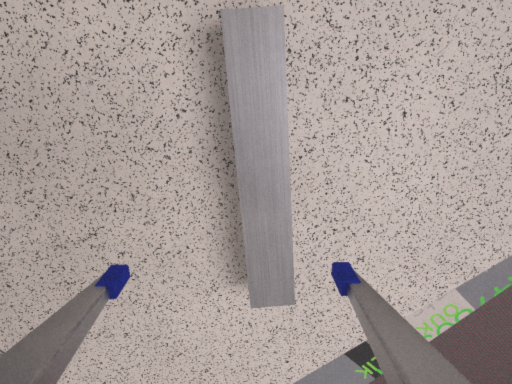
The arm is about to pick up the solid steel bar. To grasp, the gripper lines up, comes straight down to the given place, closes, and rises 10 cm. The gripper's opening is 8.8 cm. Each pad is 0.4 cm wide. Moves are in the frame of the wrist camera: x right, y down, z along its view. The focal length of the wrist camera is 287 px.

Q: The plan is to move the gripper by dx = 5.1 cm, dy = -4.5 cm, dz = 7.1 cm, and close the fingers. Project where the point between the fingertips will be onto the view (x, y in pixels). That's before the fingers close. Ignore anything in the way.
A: (314, 175)

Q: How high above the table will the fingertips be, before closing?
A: 1.1 cm

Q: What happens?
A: A finger hits the solid steel bar on the way in.
